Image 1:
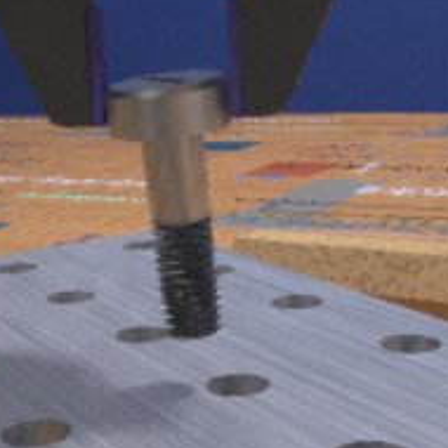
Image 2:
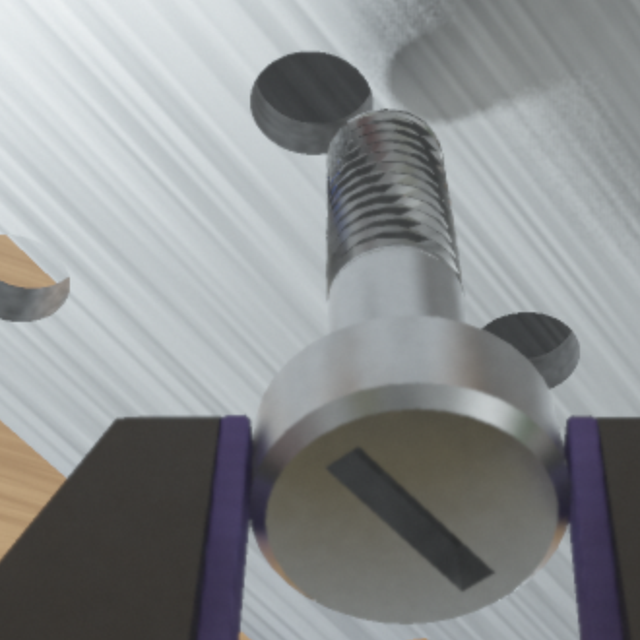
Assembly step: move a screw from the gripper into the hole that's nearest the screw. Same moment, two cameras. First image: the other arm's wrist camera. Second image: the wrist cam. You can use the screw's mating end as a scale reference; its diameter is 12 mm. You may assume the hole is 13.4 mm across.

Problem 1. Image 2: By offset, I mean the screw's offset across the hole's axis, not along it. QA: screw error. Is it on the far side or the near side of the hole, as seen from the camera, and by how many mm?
Near side, 1.8 mm
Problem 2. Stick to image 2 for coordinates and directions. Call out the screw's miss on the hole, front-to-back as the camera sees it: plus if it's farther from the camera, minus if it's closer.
-1.8 mm
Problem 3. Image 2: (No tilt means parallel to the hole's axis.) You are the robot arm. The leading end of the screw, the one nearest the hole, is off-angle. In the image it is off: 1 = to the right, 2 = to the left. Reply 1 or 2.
2
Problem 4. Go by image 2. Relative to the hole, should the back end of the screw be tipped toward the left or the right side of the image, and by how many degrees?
Toward the left side, 3 degrees
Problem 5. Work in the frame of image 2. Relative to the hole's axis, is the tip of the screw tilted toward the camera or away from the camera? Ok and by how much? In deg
4° away
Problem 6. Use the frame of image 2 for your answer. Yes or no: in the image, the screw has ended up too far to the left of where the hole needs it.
No
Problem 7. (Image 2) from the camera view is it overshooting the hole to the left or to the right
to the right
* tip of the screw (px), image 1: (194, 332)
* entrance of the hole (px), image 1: (237, 384)
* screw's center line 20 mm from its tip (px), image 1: (182, 234)
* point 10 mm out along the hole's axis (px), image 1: (235, 337)
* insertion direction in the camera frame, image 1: [0.07, 0.94, 0.34]
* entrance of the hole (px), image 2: (311, 104)
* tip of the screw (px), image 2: (384, 157)
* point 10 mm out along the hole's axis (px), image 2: (306, 157)
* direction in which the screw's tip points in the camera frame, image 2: [-0.03, -0.47, 0.88]
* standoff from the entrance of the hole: 0.0118 m
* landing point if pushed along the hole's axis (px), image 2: (386, 94)
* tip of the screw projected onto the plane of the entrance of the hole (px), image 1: (197, 387)
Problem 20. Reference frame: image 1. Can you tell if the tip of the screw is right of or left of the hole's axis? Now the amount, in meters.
0.0081 m left
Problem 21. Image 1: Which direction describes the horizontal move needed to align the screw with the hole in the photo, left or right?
Right
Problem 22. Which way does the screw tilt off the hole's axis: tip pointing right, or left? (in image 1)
right
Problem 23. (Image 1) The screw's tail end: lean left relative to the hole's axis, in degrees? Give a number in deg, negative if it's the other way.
+3
